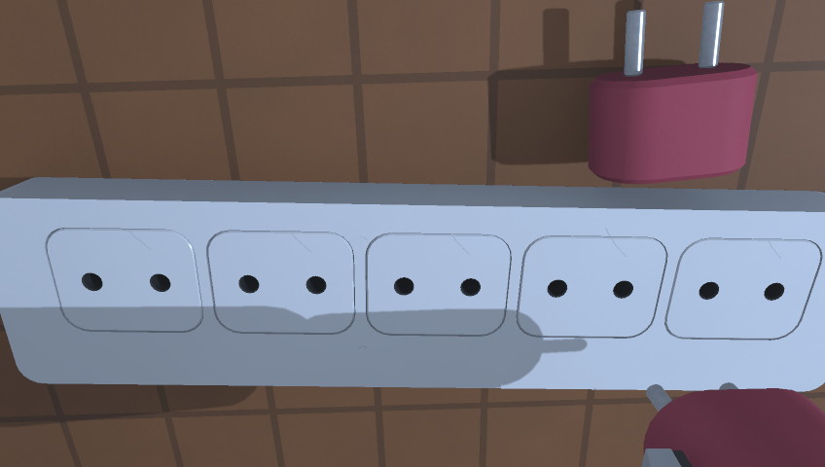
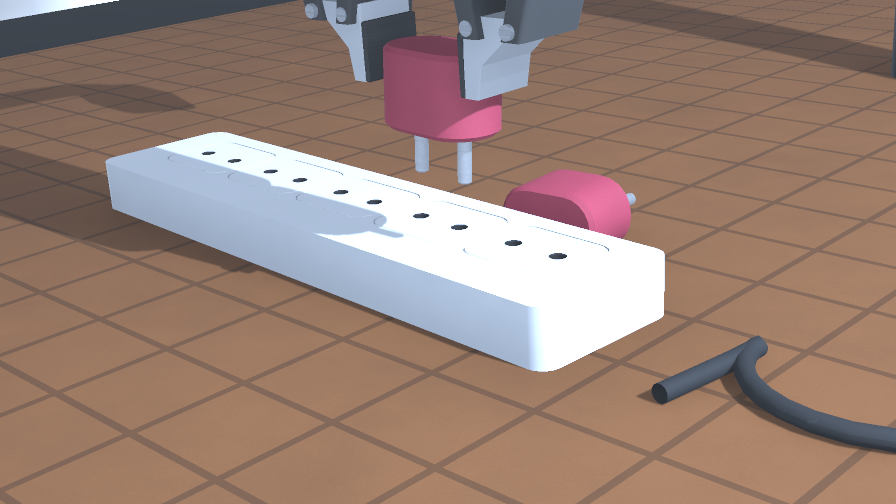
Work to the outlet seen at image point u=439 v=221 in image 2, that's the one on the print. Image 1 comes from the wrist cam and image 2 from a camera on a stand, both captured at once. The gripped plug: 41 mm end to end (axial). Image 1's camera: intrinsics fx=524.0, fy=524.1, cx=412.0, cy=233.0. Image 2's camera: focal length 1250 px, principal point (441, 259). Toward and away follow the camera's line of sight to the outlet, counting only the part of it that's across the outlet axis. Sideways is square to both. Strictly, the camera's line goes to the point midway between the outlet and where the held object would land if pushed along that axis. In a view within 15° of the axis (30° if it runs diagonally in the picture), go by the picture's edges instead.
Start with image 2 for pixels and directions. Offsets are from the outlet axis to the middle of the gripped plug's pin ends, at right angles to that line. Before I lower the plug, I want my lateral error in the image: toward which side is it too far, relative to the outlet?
The right.
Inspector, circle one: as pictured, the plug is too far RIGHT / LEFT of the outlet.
Right
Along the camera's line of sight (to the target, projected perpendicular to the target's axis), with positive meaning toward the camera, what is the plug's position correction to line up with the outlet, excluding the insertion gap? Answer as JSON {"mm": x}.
{"mm": -26}
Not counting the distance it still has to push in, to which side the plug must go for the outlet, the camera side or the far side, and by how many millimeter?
To the far side, 26 mm.
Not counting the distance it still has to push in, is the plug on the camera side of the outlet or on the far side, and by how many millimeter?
On the camera side, 26 mm.
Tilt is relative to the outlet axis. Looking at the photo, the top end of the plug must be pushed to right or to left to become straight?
left
